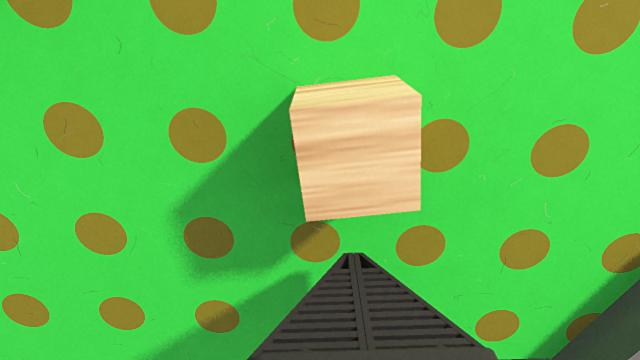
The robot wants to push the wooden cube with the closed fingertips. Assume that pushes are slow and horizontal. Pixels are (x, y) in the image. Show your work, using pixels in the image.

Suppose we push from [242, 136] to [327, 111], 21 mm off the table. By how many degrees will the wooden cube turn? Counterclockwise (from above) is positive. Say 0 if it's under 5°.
Center of mass: [353, 143]
Looking along the push, its line passes 14 mm left of the center of mass.
Pushing on the left turns it clockwise.
Answer: -26
